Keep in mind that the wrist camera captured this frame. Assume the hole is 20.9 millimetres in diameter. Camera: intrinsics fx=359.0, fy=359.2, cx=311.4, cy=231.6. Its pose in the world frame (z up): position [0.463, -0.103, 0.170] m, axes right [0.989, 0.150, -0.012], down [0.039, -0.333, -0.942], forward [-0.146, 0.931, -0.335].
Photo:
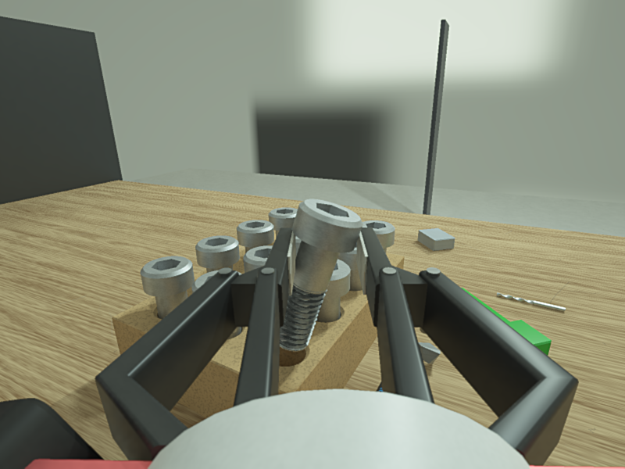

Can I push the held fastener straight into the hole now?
Not yet. Swing the held fastener's back end 17° to the left, pivoting on its leading end. Move the held fastener 2 mm to the left and 4 mm away from the viewer. Then guide it straight in.
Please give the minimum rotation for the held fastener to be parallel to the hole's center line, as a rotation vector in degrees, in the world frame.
[3, -17, 0]
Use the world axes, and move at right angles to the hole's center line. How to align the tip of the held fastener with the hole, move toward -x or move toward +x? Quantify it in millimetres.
-x, 3 mm
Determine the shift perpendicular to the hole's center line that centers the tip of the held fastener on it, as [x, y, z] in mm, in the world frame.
[-2.6, 3.1, 0.0]
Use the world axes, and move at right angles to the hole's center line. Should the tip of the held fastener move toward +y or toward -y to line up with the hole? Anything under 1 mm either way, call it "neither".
+y
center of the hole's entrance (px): (286, 350)
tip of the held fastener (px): (289, 339)
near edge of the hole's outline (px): (287, 363)
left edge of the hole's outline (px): (267, 352)
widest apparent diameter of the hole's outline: 39 px
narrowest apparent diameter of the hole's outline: 25 px
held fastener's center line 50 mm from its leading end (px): (317, 255)
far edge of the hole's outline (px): (286, 339)
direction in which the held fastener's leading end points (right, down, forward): [-0.29, 0.90, 0.32]
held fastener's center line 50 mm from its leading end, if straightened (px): (286, 251)
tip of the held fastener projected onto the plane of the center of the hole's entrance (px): (290, 355)
